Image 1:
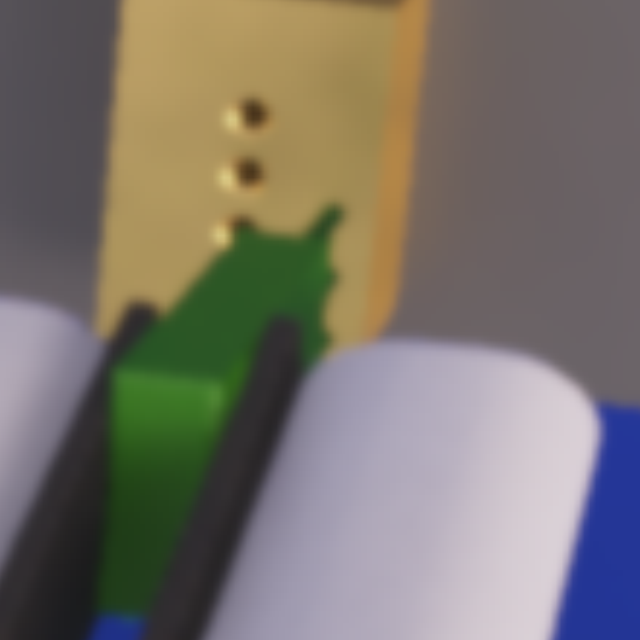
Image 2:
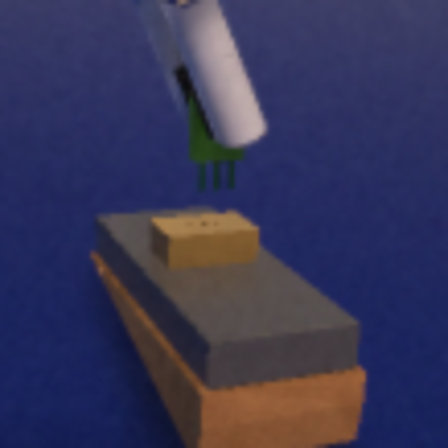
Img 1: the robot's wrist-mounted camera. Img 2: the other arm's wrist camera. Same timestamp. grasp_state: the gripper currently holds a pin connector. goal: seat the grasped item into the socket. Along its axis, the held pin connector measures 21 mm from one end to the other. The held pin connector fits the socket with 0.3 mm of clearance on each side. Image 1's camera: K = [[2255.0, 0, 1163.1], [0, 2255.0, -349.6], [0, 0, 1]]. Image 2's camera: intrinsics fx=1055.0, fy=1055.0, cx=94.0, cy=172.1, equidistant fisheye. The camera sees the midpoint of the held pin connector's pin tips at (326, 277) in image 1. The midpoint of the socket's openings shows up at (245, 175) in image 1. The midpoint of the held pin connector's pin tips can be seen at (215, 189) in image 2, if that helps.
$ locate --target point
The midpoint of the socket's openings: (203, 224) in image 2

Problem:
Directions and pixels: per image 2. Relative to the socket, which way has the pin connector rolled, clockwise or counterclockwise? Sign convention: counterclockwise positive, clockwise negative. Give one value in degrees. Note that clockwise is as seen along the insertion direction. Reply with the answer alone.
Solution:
1
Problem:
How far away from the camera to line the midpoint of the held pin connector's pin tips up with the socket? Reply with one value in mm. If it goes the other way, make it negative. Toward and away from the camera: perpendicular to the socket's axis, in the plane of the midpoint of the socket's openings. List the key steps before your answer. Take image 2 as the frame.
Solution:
Image 2: tip at (215, 189), socket at (203, 224)
Image 1: tip at (326, 277), socket at (245, 175)
Let g be the gap along the axis, d the offset away from image 2's camera, and s the offset to the right in image 2
s ≈ 2.6 mm
In image 2 it looks 7.7 mm out along the axis: 0.96 g + 0.29 d = 7.7
In image 1 it looks 6.5 mm across the axis (right is positive): -0.99 d - 0.17 s = 6.5
Solving: g = 10.1 mm, d = -7.0 mm
Answer: 7.0
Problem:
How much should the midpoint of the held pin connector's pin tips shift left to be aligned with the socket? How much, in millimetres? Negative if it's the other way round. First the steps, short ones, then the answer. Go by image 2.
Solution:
Tip at (215, 189), socket at (203, 224)
Gap along the axis ≈ 10.2 mm
Pushed straight in, it lands at (214, 233)
Its miss has a component of 11.2 px right
Scale that way ≈ 4.35 px/mm
Offset = 11.2 / 4.35 = 2.6 mm
Answer: 2.6
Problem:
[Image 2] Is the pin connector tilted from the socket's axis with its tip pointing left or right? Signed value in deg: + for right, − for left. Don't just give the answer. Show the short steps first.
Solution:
Tip at (215, 189)
10 mm back along its center line: (216, 145)
If it were straight, that would be at (216, 146)
The difference has a component of 0.6 px left
At about 4.5 px/mm, that's 0.6 / 4.5 = 0.1 mm
Its back end leans asin(0.1 / 10) = 1° that way, so its tip points right
Answer: 1
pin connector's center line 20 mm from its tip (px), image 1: (168, 487)
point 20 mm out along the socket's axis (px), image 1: (103, 351)
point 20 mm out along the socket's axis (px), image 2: (205, 140)
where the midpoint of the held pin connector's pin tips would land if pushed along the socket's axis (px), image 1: (381, 193)
